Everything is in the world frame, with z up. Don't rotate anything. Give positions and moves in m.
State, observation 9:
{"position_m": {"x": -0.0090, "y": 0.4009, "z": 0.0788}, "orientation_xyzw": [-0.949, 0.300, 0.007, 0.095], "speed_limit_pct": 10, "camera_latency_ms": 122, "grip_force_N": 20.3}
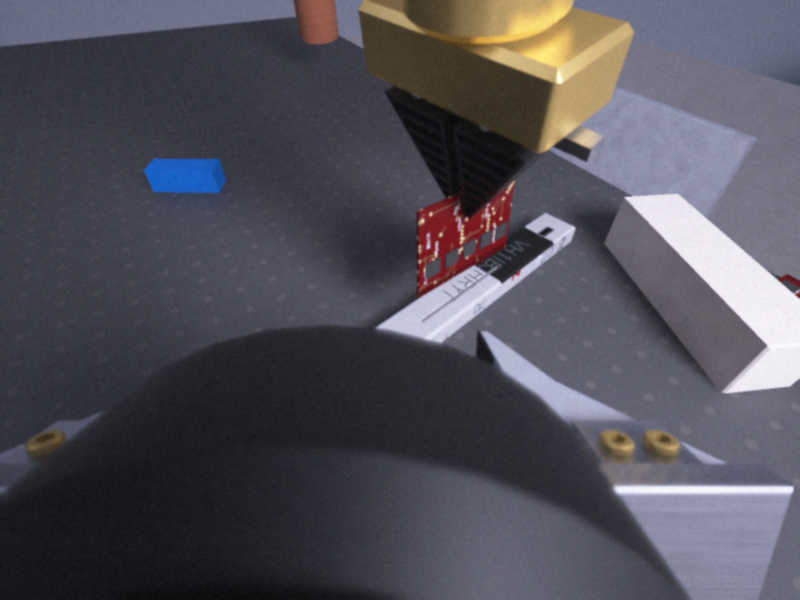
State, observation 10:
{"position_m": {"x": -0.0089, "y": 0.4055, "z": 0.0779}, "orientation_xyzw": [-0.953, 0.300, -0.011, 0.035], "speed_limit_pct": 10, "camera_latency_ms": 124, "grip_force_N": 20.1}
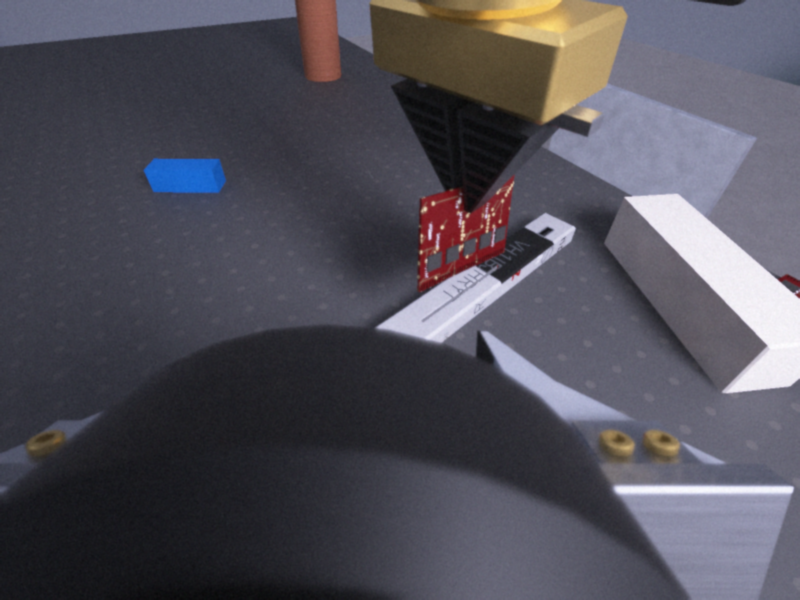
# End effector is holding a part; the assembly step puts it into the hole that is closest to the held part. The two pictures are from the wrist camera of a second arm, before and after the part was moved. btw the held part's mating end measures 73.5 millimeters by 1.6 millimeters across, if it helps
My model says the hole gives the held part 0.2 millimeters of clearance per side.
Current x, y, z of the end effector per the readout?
{"x": -0.0089, "y": 0.4055, "z": 0.0779}
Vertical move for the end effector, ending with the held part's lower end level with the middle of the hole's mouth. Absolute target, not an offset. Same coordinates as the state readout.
{"x": -0.0089, "y": 0.4055, "z": 0.0498}
